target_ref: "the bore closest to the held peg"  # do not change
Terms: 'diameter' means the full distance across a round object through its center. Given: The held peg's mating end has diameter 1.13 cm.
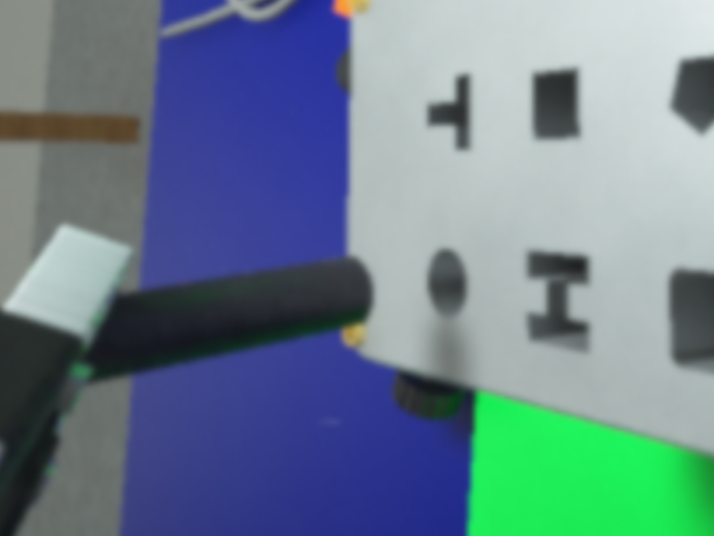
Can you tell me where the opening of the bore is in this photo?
[446, 283]
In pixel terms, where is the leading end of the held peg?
[360, 289]
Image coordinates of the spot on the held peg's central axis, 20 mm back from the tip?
[241, 312]
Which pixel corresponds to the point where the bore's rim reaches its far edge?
[427, 285]
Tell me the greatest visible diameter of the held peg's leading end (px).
60 px
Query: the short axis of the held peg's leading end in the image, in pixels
28 px
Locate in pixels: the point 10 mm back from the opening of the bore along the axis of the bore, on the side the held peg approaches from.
[397, 288]
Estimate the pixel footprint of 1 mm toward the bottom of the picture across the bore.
6.0
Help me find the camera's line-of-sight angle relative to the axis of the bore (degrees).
54 degrees
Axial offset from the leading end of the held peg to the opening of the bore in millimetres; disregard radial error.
16.2 mm
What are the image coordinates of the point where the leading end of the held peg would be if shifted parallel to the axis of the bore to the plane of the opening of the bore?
[441, 281]
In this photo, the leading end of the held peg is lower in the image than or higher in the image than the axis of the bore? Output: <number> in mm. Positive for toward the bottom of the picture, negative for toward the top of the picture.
-0.4
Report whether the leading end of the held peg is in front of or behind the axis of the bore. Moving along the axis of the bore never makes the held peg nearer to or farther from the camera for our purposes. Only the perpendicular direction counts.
Behind
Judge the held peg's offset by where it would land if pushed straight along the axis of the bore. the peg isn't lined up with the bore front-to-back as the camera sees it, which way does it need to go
forward, toward the camera
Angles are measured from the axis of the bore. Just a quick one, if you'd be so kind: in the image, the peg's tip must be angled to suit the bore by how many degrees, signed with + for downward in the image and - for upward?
+5°
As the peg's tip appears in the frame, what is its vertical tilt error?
Tip tilted up
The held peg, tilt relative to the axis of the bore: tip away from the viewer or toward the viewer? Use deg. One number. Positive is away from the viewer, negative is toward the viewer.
-2
